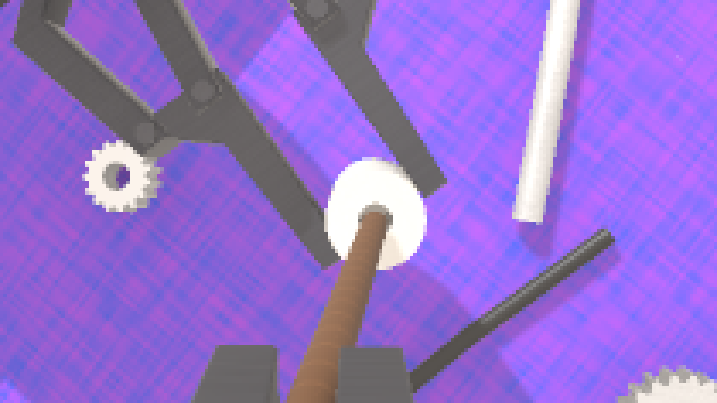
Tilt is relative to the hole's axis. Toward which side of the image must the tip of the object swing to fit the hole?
Left
